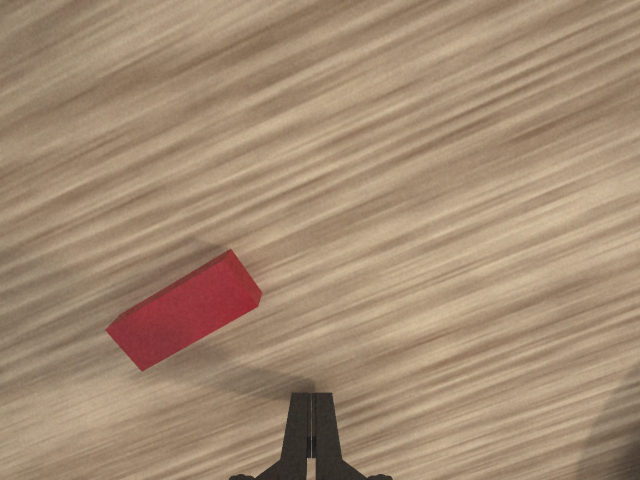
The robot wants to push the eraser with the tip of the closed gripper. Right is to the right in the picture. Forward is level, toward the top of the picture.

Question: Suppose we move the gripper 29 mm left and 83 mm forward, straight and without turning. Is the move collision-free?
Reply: No.
